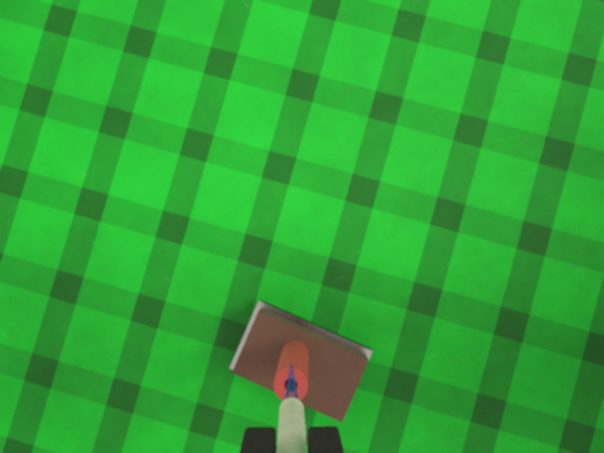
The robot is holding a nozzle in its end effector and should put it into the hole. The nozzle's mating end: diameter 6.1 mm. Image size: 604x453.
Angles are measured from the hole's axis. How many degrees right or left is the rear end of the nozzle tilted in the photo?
3° right.
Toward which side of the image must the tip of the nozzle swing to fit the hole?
Right
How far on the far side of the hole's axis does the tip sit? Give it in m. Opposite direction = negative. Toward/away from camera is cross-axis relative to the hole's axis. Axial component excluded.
-0.0094
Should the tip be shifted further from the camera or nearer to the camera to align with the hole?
further
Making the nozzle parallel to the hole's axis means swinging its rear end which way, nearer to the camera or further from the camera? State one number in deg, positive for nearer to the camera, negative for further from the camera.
1
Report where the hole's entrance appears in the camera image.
[290, 385]
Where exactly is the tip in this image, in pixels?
[291, 365]
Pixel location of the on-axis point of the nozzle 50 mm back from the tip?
[291, 407]
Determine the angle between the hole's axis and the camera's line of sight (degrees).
18°
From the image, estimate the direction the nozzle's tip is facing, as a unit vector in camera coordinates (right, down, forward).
[-0.02, 0.01, 1.00]
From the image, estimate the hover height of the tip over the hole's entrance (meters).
0.0002 m
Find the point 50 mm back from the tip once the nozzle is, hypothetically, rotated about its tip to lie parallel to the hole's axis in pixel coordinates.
[285, 403]
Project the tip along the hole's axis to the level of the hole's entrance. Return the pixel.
[291, 365]
